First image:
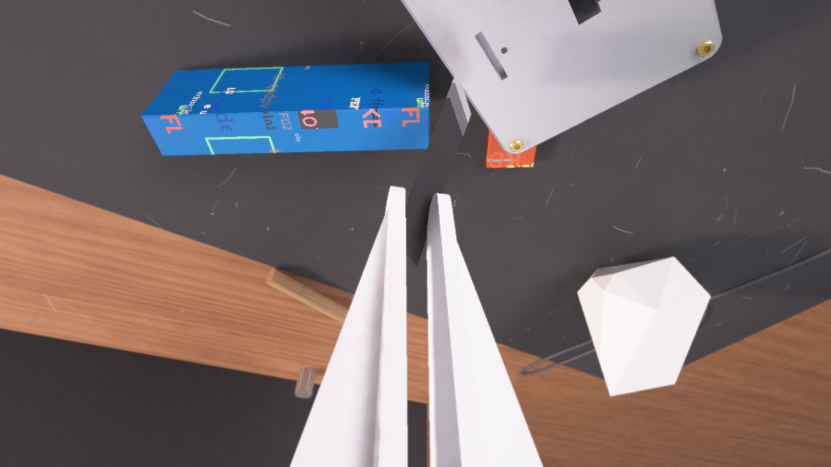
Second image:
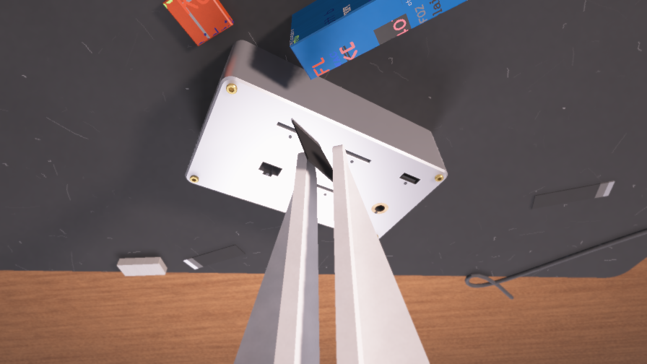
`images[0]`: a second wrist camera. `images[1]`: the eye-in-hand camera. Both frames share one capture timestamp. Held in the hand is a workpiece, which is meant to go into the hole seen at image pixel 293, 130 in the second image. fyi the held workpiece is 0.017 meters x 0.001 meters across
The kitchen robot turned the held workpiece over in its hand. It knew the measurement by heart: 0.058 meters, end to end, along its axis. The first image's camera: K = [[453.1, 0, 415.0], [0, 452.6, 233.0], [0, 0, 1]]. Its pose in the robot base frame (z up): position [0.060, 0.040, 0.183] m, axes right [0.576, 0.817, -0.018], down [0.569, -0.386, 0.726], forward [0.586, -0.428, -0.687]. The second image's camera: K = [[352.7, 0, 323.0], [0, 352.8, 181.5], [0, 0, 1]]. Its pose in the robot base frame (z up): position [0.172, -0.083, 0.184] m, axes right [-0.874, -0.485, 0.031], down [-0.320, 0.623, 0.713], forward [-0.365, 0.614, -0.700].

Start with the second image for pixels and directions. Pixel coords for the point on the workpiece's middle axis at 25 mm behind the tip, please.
x=312, y=146

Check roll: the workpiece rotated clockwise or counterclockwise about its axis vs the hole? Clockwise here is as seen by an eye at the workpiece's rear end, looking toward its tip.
Clockwise

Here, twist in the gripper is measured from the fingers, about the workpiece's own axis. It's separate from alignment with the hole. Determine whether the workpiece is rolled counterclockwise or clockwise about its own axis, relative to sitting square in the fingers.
Counterclockwise

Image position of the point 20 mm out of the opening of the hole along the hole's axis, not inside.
x=292, y=156

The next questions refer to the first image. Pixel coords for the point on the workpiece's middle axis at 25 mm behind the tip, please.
x=441, y=156

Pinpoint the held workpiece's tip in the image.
x=463, y=94

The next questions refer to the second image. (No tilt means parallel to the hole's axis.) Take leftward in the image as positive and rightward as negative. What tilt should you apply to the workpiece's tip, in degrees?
-7°

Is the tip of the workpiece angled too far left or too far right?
Too far left

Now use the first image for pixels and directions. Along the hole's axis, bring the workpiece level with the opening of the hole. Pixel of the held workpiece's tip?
x=461, y=75

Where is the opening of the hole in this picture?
x=492, y=57

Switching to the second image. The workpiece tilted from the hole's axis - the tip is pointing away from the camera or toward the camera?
Away

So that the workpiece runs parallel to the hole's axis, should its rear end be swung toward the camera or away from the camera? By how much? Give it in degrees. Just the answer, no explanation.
23 deg away

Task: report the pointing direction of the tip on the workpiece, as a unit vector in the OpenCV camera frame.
[-0.17, -0.38, 0.91]

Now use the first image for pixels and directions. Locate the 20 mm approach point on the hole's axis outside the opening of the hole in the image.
x=498, y=88

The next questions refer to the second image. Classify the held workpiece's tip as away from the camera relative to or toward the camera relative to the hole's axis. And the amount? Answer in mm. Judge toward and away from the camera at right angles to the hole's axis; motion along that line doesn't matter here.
10.1 mm toward

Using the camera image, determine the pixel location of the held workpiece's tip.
x=304, y=130

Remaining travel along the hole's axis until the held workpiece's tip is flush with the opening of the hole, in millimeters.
12.9 mm

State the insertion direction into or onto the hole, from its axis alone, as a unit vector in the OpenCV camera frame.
[-0.03, -0.71, 0.70]

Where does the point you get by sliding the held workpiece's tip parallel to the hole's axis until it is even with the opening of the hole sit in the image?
x=304, y=114

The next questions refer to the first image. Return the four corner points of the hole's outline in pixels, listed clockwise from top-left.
x=474, y=36, x=481, y=32, x=508, y=77, x=501, y=81

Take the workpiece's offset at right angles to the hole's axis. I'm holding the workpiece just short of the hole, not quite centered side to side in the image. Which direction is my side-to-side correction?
Rightward.

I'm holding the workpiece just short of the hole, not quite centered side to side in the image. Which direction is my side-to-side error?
Leftward.
